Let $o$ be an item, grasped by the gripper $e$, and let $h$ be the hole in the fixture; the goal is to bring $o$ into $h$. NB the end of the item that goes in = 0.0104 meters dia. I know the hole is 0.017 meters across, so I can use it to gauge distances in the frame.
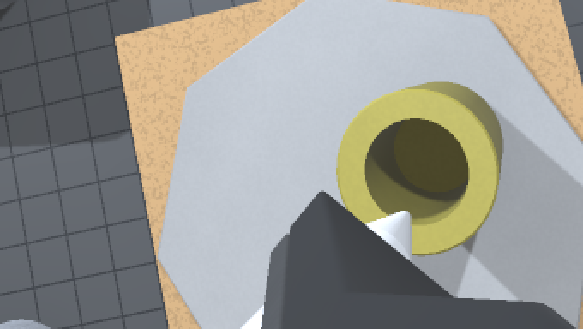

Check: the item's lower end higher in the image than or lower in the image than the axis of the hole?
Lower
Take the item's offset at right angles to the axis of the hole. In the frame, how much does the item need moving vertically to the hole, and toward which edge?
6 mm, toward the top edge
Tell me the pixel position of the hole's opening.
[416, 171]
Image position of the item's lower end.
[404, 217]
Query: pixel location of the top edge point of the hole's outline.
[415, 118]
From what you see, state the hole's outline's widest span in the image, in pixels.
108
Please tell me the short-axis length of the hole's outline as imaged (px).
103
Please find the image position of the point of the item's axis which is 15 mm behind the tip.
[393, 234]
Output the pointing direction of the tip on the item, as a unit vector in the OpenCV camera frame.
[0.19, 0.15, 0.97]
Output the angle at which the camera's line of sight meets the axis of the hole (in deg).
8
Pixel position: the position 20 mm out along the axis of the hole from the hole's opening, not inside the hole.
[403, 186]
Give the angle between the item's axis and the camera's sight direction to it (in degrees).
10
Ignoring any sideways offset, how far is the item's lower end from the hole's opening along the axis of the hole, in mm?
Unclear from nearly end-on: about 0 to 12 mm. A look from the side would help.
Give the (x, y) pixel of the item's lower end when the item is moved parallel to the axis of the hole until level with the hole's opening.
[409, 210]
